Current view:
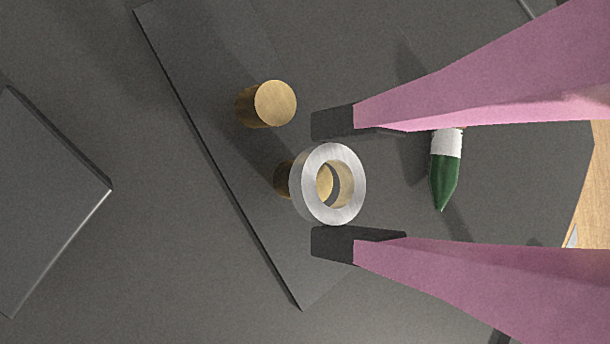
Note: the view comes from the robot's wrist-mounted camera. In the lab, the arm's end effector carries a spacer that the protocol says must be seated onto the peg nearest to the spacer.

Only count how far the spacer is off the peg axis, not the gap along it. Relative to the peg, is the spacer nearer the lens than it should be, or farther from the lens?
Nearer
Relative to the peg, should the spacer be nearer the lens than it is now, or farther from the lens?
Farther
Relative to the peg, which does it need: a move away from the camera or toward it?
away
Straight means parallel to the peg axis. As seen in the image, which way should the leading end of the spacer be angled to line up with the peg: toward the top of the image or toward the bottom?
top
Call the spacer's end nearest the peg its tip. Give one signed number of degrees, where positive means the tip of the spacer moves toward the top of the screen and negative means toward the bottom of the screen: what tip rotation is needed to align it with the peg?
9
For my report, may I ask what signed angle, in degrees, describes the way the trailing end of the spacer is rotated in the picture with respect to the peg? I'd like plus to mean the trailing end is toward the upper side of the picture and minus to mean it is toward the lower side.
+9°
